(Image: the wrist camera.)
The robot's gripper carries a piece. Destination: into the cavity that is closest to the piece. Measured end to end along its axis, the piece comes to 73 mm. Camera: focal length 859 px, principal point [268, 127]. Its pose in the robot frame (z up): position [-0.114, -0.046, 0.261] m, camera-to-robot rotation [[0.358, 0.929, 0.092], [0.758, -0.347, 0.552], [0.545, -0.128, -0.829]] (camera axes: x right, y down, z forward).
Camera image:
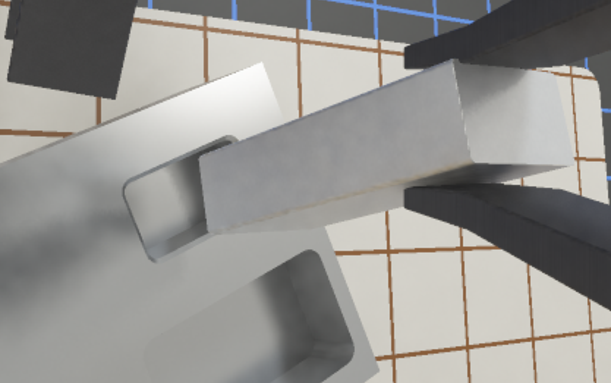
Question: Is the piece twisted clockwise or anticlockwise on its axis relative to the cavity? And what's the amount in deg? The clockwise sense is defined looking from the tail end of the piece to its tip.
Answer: clockwise, 21°
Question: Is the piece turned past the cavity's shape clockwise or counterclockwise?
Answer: clockwise
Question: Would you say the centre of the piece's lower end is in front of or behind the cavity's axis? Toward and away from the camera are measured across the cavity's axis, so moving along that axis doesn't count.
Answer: in front
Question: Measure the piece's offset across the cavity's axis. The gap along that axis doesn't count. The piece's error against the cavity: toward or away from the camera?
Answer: Toward
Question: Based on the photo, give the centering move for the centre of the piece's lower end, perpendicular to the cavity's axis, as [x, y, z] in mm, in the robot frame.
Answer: [-0.8, 1.7, 0.0]
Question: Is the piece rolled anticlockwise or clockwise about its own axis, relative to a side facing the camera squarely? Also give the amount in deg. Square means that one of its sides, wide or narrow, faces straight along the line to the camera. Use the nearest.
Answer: clockwise, 12°
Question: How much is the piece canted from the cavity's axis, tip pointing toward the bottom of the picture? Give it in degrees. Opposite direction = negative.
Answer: 7
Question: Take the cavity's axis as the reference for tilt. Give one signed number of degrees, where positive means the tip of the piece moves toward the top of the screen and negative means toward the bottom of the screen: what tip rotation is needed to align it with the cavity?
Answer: 7
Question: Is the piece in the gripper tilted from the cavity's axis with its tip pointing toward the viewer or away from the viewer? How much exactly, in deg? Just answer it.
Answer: toward, 9°
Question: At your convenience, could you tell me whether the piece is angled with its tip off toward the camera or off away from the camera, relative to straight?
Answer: Toward
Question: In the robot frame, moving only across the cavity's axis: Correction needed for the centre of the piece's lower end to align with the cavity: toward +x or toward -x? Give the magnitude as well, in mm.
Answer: -x, 0.8 mm
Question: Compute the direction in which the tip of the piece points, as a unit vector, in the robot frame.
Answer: [0.07, -0.19, -0.98]
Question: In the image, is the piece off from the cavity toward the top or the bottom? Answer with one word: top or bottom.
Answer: bottom
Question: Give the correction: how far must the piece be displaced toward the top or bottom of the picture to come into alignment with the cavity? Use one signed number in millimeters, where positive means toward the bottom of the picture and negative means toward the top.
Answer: -1.2 mm
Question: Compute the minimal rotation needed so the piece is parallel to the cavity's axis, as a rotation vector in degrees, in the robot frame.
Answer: [11, 4, 0]
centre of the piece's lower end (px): [258, 193]
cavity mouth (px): [195, 197]
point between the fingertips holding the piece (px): [451, 127]
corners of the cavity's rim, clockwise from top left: [123, 186], [233, 136], [261, 206], [154, 262]
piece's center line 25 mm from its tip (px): [331, 171]
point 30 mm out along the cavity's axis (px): [252, 189]
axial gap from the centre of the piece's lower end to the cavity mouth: 34.6 mm
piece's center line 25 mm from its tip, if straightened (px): [319, 186]
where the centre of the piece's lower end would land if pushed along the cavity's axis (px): [191, 202]
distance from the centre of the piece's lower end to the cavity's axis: 1.8 mm
